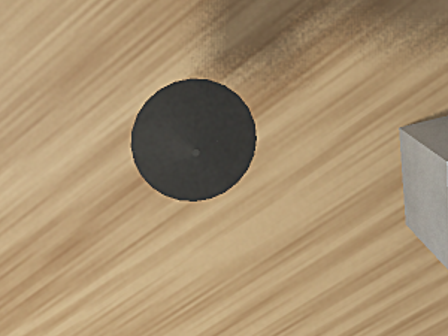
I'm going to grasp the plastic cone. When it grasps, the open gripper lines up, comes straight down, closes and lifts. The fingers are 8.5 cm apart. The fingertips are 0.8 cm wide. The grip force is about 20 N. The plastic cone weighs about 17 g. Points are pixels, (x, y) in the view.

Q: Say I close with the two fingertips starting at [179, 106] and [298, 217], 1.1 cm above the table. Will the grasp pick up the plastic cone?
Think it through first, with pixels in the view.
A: Way in: clear.
The fingers overlap it by 0.4 cm from their tips.
They meet a corner or a slope.
That's too steep for friction to hold.
Answer: No.
